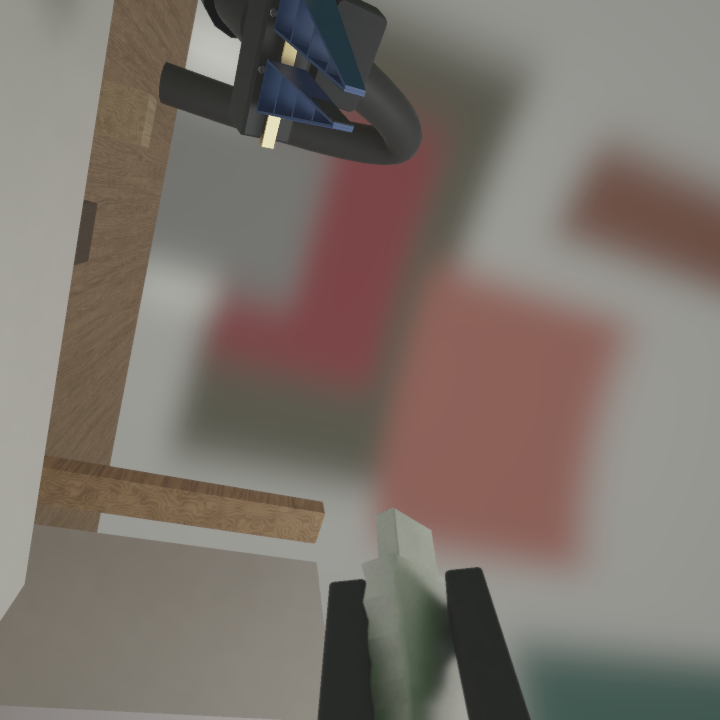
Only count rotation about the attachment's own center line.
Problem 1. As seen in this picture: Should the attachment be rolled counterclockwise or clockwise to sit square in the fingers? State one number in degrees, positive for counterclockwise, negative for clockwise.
-31.0
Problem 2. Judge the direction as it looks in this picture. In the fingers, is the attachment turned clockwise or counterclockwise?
Counterclockwise
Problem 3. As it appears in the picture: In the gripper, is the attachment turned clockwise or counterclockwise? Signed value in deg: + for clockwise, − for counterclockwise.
-31.0
